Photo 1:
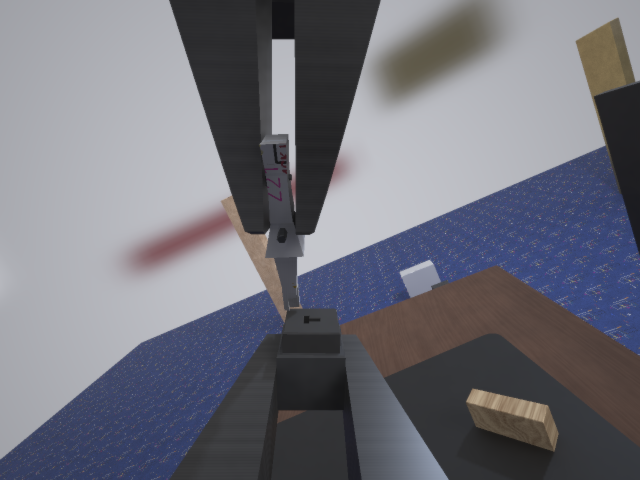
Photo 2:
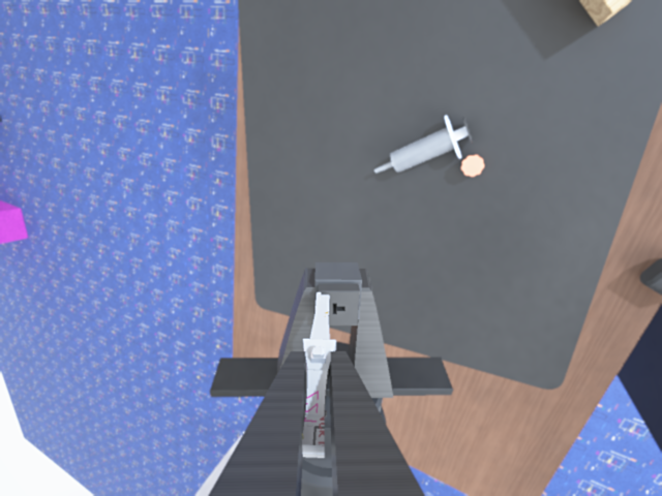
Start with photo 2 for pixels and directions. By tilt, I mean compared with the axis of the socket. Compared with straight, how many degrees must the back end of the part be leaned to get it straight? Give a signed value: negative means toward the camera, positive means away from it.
-18.7°

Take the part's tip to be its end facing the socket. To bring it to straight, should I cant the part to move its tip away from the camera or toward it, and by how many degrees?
Tip away from the camera, 18.7°

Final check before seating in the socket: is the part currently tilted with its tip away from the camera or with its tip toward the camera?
It is tilted with its tip 18.7° toward the camera.

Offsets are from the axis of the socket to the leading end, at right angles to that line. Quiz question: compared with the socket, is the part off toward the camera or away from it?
Toward it

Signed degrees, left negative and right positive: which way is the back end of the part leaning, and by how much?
-4.5°

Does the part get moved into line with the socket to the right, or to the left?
right

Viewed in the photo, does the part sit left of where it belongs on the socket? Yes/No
Yes
